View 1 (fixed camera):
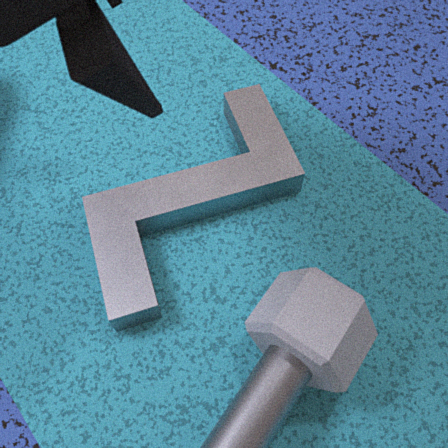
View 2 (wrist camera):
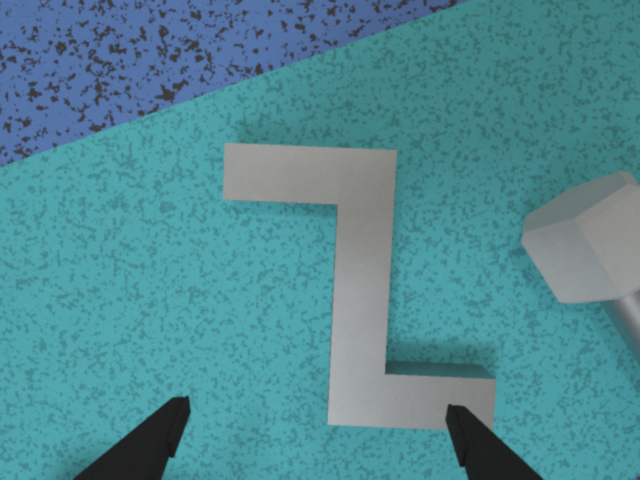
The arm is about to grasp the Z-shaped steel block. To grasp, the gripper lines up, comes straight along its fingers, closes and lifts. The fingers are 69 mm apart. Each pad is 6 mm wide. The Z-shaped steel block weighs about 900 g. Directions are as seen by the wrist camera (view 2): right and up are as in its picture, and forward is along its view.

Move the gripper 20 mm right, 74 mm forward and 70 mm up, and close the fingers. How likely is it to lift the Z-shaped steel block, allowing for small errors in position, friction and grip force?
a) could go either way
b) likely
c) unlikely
c

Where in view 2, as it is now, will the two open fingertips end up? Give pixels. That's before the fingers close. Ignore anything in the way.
(286, 181) and (444, 186)

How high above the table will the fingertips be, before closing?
26 mm
